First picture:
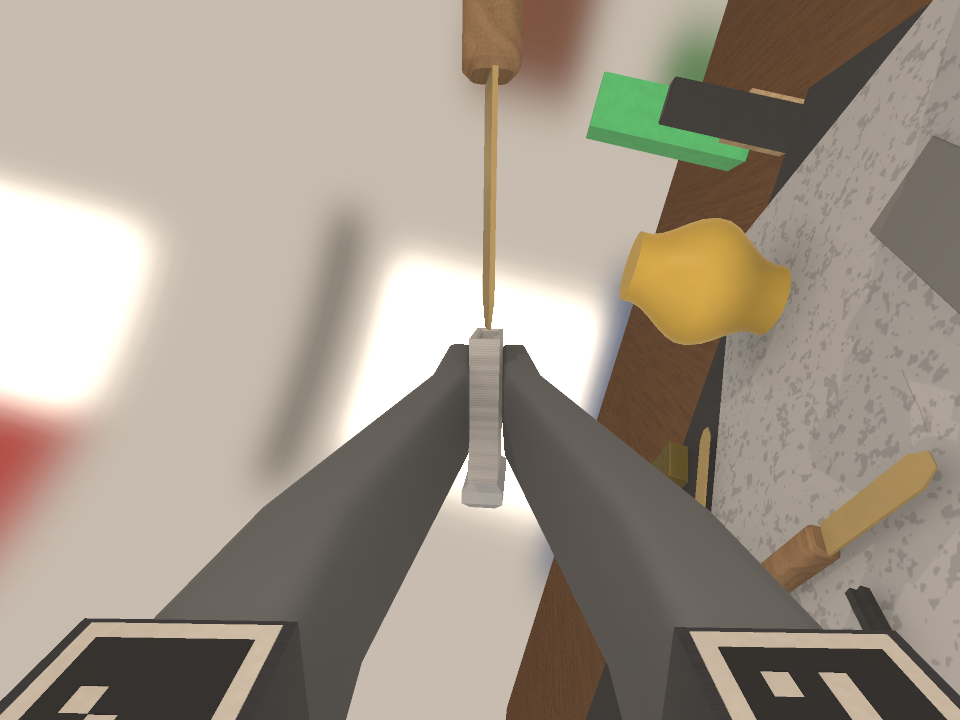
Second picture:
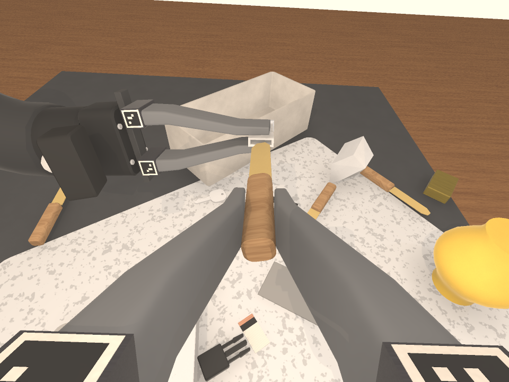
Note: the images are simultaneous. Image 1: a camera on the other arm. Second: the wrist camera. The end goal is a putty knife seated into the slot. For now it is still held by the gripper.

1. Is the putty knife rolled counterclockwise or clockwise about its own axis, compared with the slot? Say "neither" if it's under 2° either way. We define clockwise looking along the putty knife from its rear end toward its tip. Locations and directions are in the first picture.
counterclockwise

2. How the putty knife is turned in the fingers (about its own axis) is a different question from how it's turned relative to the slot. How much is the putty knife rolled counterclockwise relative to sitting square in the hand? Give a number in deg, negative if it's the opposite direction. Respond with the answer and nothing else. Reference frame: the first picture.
+11.5

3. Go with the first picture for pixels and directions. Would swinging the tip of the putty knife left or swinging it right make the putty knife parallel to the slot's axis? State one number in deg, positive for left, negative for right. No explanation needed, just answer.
0.0
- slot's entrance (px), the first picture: [487, 333]
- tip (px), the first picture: [487, 328]
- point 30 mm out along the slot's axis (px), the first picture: [489, 217]
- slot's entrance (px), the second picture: [260, 142]
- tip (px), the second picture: [260, 143]
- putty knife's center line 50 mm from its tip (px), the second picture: [260, 172]
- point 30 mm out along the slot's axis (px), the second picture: [260, 158]
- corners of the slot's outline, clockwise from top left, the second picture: [250, 140], [271, 140], [271, 145], [250, 144]
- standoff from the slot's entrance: 0.001 m
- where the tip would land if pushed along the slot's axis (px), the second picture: [260, 142]
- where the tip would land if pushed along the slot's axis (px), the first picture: [487, 333]
